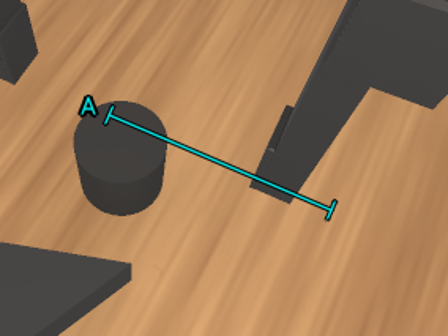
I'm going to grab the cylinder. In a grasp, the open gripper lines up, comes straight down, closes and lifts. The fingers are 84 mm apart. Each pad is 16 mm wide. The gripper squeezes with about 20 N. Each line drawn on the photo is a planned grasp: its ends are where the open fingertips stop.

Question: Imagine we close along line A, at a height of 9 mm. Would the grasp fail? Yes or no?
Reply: Yes
